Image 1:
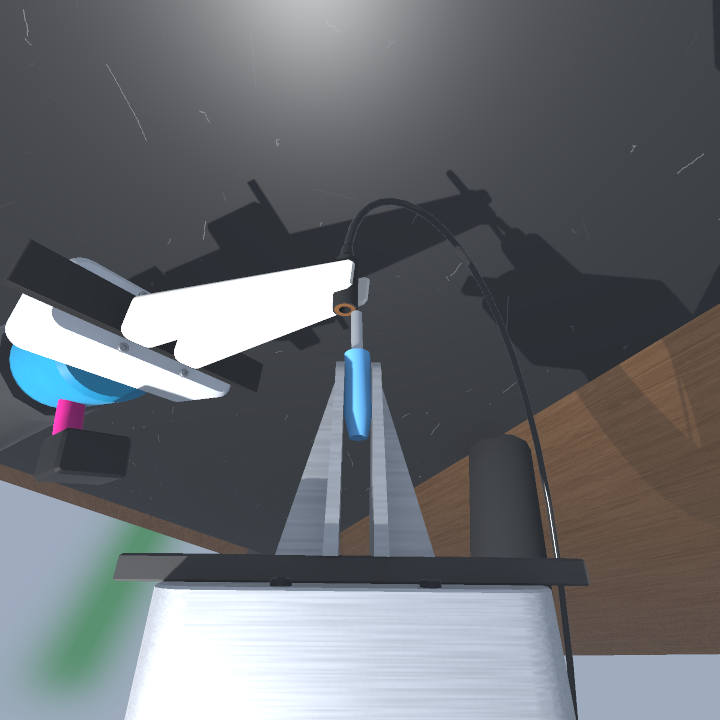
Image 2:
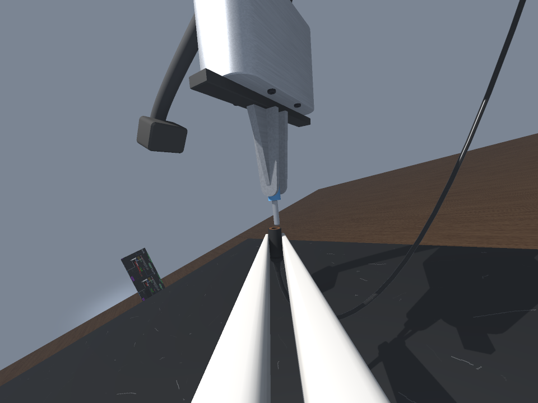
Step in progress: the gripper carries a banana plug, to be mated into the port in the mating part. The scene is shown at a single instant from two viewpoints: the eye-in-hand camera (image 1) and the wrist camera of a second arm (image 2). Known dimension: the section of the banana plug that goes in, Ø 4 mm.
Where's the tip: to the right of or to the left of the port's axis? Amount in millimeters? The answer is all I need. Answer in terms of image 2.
right, 2.0 mm
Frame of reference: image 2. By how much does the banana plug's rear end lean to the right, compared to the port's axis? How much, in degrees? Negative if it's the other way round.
-2
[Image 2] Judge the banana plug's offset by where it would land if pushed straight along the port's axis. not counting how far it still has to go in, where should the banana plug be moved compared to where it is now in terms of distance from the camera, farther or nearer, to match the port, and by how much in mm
nearer, 3.7 mm
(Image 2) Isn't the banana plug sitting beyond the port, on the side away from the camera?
Yes
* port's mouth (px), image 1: [345, 309]
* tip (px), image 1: [356, 312]
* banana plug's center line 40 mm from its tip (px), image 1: [358, 416]
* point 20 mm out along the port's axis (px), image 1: [343, 358]
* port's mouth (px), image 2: [274, 228]
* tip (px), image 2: [277, 225]
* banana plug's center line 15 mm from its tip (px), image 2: [275, 204]
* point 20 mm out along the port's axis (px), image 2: [272, 199]
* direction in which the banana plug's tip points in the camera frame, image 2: [0.10, 0.99, 0.05]
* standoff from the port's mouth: 1.2 mm
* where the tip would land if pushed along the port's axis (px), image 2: [277, 226]
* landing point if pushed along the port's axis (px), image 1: [356, 309]
